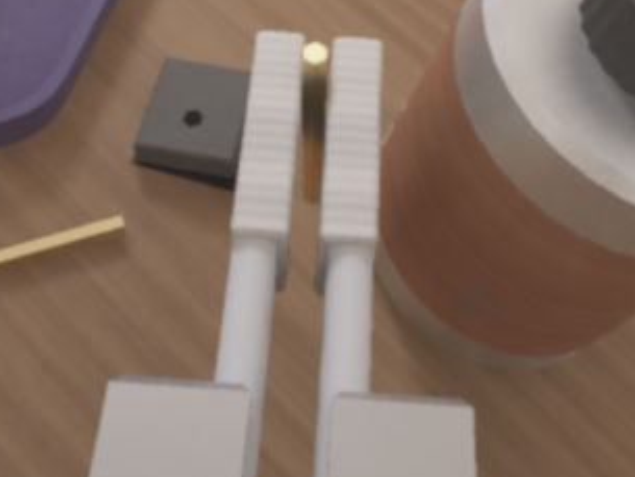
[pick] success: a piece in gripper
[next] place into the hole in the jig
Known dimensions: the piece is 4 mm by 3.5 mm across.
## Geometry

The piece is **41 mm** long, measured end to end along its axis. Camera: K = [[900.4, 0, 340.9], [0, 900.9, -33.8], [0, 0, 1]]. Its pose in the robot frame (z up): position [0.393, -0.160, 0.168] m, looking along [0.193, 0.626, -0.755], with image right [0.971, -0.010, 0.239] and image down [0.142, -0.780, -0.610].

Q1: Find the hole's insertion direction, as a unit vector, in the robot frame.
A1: [0.19, -0.04, -0.98]
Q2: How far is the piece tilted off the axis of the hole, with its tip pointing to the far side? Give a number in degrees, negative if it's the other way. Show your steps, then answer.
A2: Tip at [313, 195]
30 mm back along its center line: [314, 96]
If it were straight, that would be at [318, 100]
The difference has a component of 4.3 px to the far side
At about 5.82 px/mm, that's 4.3 / 5.82 = 0.7 mm
Its back end leans asin(0.7 / 30) = 1° that way, so its tip points to the near side
Answer: -1
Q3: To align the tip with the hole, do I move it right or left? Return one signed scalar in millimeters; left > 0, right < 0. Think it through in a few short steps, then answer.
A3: Tip at [313, 195], hole at [193, 118]
Gap along the axis ≈ 10.5 mm
Pushed straight in, it lands at [311, 222]
Its miss has a component of 112.2 px right
Scale that way ≈ 5.36 px/mm
Offset = 112.2 / 5.36 = 20.9 mm
Answer: 20.9
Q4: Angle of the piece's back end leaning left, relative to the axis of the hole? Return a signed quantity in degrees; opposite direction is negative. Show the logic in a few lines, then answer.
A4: Tip at [313, 195]
30 mm back along its center line: [314, 96]
If it were straight, that would be at [318, 100]
The difference has a component of 3.1 px left
At about 6.79 px/mm, that's 3.1 / 6.79 = 0.5 mm
Its back end leans asin(0.5 / 30) = 1° that way, so its tip points right
Answer: 1
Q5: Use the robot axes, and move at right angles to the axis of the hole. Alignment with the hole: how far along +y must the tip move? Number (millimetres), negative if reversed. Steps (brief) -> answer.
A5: Move right ≈ -20.9 mm, along [0.98, 0.11, 0.19]
Move to the far side ≈ 23.7 mm, along [-0.10, 0.99, -0.06]
y: -20.9 × 0.11 + 23.7 × 0.99 = 21.2 mm
Answer: 21.2
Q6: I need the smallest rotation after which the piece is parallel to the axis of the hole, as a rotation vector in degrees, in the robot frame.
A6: [1, 1, 0]
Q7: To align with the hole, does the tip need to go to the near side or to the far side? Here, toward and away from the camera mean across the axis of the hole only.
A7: far side
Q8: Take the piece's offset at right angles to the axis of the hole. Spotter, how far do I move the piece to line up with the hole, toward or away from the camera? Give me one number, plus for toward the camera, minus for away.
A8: -23.7 mm
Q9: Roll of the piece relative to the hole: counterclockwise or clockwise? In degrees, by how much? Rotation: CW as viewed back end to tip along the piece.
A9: Can't tell exactly from this view: somewhere between 18° clockwise and 10° counterclockwise. I'd look again from closer, or from another side.
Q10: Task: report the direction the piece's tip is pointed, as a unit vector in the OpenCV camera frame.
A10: [-0.03, 0.67, 0.74]
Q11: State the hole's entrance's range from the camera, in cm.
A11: 18.0 cm
